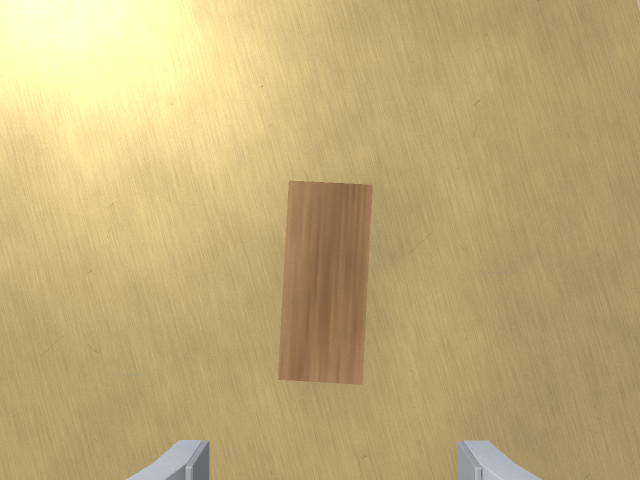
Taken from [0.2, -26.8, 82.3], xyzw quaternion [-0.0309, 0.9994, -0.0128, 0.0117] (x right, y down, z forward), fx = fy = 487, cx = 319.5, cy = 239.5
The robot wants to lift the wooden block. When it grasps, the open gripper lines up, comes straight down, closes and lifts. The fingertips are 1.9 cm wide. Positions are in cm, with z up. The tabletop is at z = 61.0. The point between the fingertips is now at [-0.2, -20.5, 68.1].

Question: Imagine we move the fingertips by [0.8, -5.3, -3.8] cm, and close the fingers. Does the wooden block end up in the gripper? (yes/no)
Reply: no

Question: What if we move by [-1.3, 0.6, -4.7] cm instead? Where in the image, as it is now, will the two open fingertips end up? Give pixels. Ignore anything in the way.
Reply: [272, 436] and [458, 436]

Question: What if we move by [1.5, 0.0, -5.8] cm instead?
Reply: [209, 406] and [382, 405]

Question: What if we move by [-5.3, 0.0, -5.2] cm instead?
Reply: [377, 423] and [560, 423]
